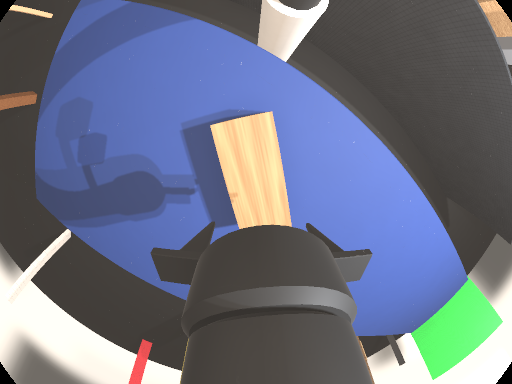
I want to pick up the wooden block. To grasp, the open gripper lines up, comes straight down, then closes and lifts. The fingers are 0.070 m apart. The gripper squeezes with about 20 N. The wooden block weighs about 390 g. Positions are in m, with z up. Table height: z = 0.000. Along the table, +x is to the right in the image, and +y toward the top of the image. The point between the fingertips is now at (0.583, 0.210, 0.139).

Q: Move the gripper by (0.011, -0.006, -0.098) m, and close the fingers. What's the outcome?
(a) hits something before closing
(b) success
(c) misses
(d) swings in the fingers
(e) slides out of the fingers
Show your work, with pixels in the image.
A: Open fingertips: (237, 183) and (293, 185)
Their height above the table: 0.041 m
Way in: a finger hits the wooden block at (234, 192).
Answer: a

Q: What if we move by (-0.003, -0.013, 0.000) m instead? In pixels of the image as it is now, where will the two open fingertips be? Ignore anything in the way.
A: (213, 236) and (300, 238)

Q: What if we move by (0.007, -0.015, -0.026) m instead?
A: (229, 221) and (304, 223)

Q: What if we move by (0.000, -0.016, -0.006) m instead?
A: (218, 236) and (301, 237)

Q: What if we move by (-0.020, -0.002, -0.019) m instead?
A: (197, 213) and (278, 215)

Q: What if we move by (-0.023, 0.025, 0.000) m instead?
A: (181, 193) and (278, 196)

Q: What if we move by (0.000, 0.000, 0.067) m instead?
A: (195, 296) and (335, 294)

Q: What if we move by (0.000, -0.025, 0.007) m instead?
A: (217, 254) and (303, 254)

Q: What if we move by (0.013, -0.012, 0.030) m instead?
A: (230, 263) and (330, 261)
